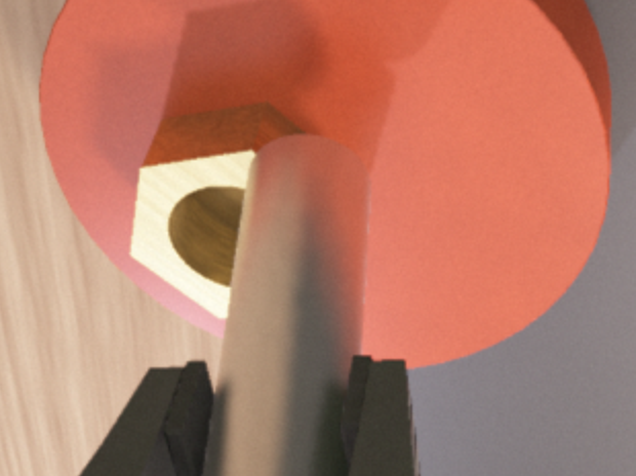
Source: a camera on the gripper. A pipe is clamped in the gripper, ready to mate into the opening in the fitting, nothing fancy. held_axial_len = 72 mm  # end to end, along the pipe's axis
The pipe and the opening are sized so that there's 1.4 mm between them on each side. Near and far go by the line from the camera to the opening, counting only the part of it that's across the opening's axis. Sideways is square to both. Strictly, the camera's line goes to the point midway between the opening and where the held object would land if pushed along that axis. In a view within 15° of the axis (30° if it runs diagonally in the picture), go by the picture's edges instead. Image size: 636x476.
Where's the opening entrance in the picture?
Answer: (235, 239)

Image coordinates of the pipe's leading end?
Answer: (309, 183)

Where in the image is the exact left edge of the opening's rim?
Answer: (168, 218)

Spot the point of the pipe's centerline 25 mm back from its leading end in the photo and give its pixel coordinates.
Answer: (297, 302)

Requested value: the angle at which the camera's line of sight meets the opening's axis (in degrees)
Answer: 42 deg

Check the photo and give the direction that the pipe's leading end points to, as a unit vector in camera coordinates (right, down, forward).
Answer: [-0.07, -0.77, 0.64]

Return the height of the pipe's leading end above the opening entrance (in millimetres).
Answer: 2.0 mm

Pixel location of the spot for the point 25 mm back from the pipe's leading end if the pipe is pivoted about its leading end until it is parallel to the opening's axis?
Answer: (279, 295)

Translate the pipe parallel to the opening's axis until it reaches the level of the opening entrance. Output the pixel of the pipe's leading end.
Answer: (312, 175)

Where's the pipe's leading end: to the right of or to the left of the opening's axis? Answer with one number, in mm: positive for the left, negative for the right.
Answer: -8.1

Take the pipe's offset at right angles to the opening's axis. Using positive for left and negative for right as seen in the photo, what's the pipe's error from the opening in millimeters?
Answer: -8.1 mm

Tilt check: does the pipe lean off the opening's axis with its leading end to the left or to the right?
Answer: left

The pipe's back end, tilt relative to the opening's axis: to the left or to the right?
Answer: right

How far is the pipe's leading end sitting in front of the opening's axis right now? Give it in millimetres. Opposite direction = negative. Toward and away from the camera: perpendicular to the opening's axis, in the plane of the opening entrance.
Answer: 16.7

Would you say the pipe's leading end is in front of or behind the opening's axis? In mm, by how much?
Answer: in front, 16.7 mm
